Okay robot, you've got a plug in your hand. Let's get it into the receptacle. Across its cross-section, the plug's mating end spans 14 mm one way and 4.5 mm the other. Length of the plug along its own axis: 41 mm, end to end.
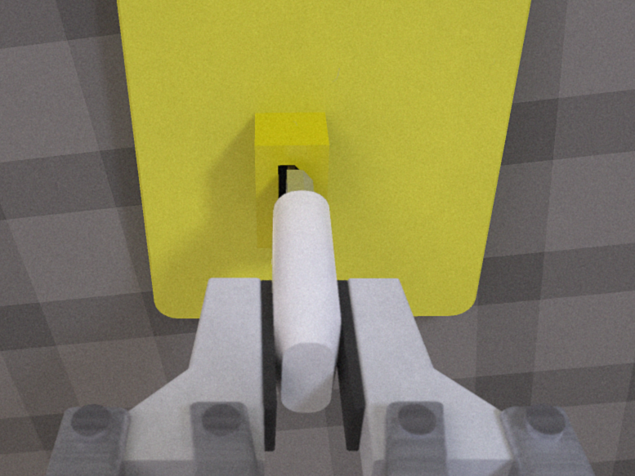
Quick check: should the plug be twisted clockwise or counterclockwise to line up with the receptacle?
counterclockwise

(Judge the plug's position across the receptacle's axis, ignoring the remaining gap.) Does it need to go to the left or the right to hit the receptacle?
left

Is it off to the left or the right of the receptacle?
right

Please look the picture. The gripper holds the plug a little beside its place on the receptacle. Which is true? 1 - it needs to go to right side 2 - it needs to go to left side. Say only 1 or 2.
2
